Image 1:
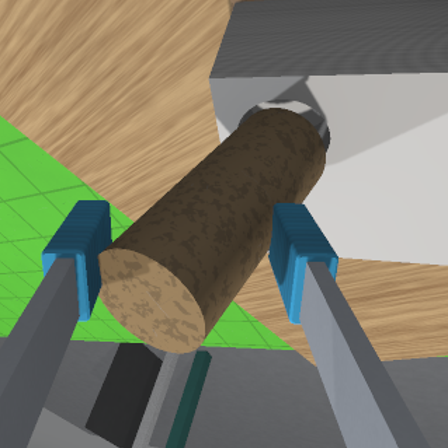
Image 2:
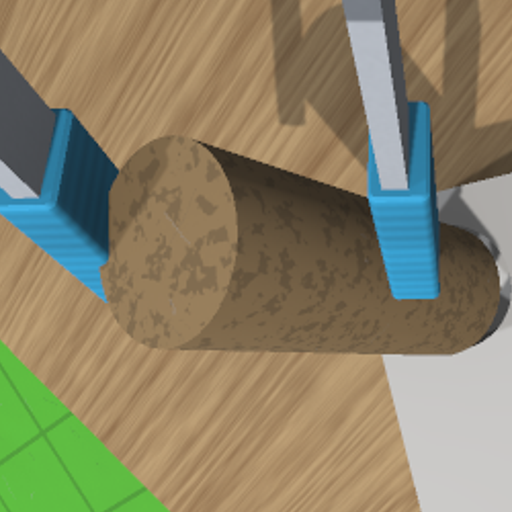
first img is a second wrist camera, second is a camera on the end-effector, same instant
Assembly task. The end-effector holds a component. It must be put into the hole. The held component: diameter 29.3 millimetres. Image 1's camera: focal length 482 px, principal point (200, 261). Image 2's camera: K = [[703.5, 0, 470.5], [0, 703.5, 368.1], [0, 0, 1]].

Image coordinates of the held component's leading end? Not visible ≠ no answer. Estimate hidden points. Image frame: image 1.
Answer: (280, 153)
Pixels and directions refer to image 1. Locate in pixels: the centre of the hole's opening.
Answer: (282, 138)
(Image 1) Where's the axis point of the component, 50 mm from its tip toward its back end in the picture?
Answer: (199, 243)
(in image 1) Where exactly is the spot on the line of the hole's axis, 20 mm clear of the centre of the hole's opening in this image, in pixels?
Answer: (274, 183)
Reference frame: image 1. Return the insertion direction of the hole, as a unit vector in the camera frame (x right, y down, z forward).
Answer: [0.22, -0.81, 0.55]
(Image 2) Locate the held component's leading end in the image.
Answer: (443, 291)
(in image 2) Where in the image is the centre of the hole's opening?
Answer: (449, 288)
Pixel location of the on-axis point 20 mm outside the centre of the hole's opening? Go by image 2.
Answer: (427, 298)
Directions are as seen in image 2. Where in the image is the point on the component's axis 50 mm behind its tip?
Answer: (284, 263)
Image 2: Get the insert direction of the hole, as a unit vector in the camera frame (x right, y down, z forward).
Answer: [0.20, -0.21, 0.96]
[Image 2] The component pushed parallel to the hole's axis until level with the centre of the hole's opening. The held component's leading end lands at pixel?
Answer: (450, 288)
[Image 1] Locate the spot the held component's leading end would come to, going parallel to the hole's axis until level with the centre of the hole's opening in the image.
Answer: (282, 138)
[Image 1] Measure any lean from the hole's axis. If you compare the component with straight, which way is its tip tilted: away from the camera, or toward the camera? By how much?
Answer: Away from the camera, 12 degrees
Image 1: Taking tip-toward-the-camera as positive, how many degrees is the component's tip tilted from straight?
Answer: -12 degrees
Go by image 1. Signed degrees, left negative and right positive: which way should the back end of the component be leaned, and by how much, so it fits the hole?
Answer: +18°
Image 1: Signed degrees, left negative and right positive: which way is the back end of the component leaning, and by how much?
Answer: -18°
